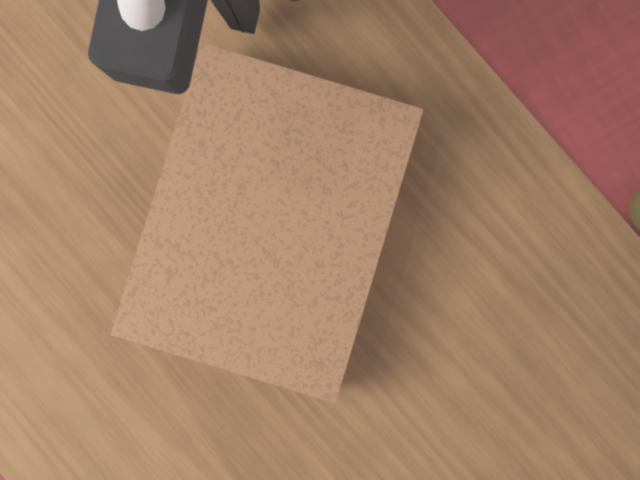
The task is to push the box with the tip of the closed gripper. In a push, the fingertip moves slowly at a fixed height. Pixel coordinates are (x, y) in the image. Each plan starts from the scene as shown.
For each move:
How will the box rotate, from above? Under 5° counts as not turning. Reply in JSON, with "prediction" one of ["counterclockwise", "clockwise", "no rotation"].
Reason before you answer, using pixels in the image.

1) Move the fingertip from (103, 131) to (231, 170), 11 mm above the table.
Center of mass: (271, 223)
Looking along the push, its line passes 22 mm left of the center of mass.
Pushing on the left turns it clockwise.
Answer: {"prediction": "clockwise"}

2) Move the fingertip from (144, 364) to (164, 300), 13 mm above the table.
Center of mass: (271, 223)
Looking along the push, its line passes 45 mm left of the center of mass.
Pushing on the left turns it clockwise.
Answer: {"prediction": "clockwise"}

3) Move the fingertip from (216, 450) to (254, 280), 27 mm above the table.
Center of mass: (271, 223)
Looking along the push, its line passes 1 mm left of the center of mass.
That leaves almost no lever to turn it.
Answer: {"prediction": "no rotation"}
